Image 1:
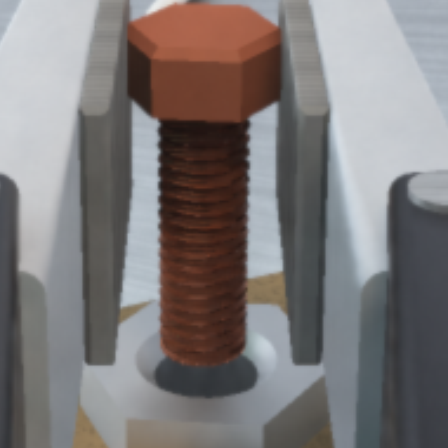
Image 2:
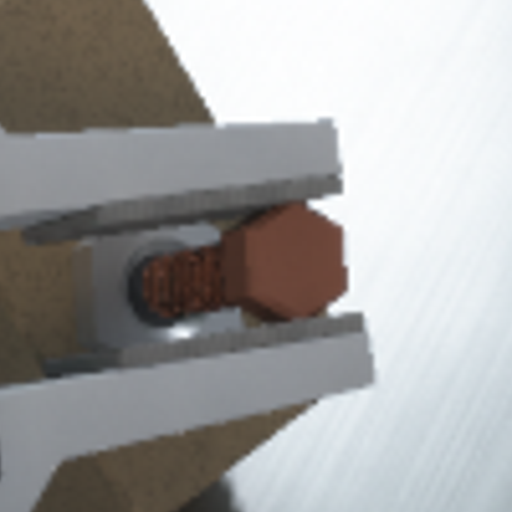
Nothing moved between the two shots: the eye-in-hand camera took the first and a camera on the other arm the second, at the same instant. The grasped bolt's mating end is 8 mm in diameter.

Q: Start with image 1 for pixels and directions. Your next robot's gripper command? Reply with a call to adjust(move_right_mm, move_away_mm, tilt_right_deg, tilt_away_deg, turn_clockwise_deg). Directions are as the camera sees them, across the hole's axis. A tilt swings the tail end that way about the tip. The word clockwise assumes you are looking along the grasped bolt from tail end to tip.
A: adjust(0.3, 0.5, 0, 0, 0)
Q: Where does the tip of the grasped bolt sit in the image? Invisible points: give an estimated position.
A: (203, 344)
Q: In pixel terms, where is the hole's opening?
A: (206, 358)
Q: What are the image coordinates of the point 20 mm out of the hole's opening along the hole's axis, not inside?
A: (206, 154)
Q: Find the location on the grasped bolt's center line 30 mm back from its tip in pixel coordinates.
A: (204, 27)
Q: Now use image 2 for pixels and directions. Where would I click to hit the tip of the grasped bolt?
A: (170, 286)
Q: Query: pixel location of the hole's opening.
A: (167, 289)
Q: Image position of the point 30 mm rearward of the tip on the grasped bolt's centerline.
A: (299, 260)
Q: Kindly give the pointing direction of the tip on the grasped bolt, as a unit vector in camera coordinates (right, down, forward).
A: [-0.37, 0.07, 0.93]
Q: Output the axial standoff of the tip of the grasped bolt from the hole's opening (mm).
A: 1.6 mm
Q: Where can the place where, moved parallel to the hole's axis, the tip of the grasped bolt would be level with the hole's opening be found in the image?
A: (164, 287)
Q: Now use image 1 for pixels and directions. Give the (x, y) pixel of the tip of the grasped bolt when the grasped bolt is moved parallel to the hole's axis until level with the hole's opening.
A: (203, 360)
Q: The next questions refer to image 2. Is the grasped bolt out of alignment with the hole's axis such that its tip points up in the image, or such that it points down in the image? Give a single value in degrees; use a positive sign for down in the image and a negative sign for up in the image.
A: 0
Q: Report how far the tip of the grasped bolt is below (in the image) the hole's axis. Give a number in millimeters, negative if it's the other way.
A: -0.3
